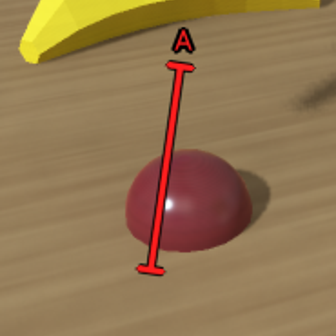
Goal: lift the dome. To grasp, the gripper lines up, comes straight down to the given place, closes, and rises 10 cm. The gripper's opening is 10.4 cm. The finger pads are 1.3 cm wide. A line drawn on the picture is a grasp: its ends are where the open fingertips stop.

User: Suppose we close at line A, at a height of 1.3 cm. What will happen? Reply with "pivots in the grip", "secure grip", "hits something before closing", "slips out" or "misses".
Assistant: slips out
